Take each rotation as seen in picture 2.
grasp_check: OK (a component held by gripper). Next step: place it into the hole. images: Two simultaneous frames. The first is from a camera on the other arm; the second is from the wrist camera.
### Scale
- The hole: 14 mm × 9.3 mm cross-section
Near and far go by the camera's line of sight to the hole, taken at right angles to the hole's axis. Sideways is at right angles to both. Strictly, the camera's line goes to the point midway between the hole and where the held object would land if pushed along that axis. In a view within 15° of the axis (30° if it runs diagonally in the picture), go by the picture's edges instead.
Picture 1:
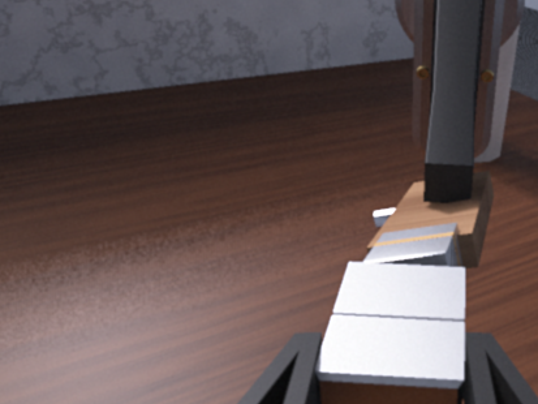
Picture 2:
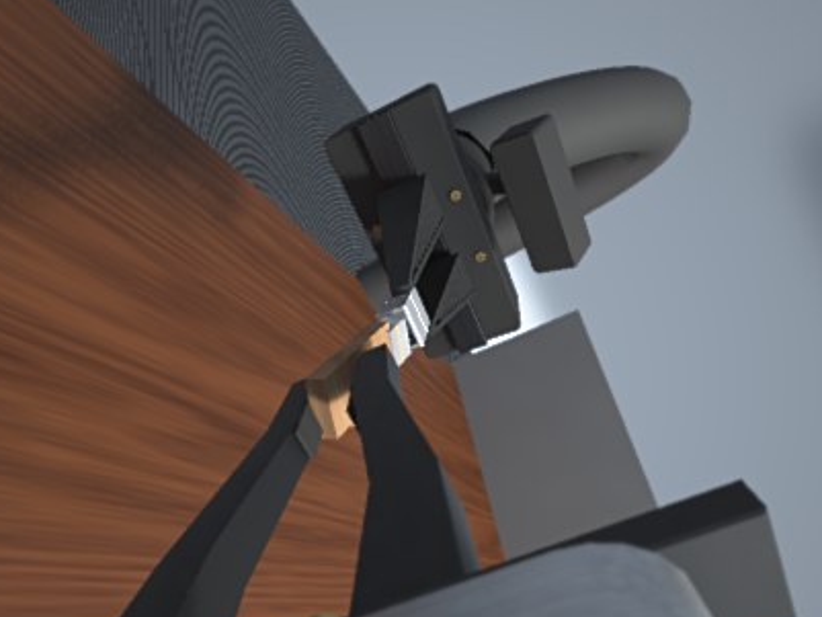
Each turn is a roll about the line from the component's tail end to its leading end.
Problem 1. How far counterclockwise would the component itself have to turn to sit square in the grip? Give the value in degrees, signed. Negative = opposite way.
16.7
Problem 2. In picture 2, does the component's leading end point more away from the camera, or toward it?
Away
